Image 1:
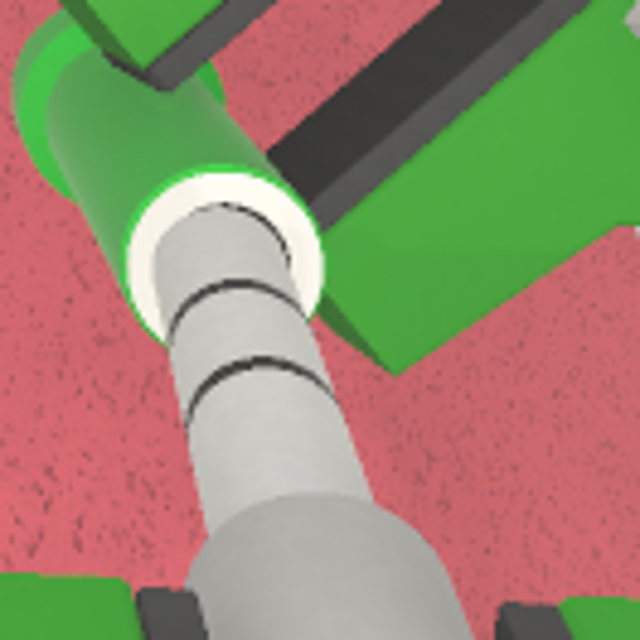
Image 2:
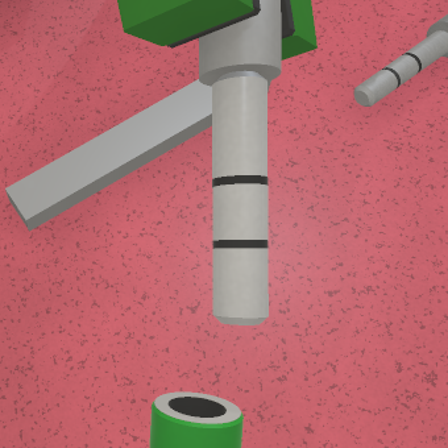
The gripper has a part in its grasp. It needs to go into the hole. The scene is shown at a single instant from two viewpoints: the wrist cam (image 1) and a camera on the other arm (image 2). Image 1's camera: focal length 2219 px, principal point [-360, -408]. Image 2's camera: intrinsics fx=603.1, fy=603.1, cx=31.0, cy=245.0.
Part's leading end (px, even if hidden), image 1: [216, 262]
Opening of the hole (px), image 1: [224, 267]
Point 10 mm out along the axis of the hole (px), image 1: [267, 332]
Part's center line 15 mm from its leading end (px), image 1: [259, 412]
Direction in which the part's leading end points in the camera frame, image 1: [0.14, -0.12, 0.98]
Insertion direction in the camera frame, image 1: [0.05, -0.02, 1.00]
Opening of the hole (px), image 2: [196, 407]
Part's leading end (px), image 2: [240, 323]
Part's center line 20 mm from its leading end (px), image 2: [239, 158]
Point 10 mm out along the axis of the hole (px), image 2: [201, 327]
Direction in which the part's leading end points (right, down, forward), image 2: [0.00, 1.00, -0.02]
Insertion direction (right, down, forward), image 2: [-0.03, 0.99, 0.11]
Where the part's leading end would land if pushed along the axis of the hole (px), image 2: [234, 409]
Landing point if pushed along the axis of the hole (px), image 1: [174, 198]
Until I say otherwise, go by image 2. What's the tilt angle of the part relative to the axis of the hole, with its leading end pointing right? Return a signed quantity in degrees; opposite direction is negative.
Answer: 4
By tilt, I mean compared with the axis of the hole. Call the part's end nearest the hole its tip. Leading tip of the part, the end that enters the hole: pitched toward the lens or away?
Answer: Toward the lens
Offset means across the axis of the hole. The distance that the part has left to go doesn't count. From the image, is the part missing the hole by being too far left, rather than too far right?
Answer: No
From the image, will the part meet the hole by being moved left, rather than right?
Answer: Yes
